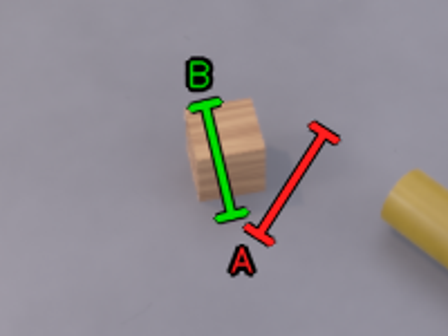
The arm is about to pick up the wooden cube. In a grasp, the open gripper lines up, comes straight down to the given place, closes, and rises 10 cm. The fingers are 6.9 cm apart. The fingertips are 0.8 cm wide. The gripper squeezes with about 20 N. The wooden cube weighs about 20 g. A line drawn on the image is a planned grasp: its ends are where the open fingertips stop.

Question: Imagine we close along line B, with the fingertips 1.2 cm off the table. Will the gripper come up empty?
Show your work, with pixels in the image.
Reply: Open fingertips: (205, 104) and (231, 215)
Way in: clear.
The fingers overlap it by 2.0 cm from their tips.
Width at the pads: 3.1 cm
Once gripped, the pads press on it head-on.
Weight: about 20 g
Center of mass: (225, 150), 0.4 cm horizontally from the middle of where it's gripped
The pads can hold that.
Answer: No.
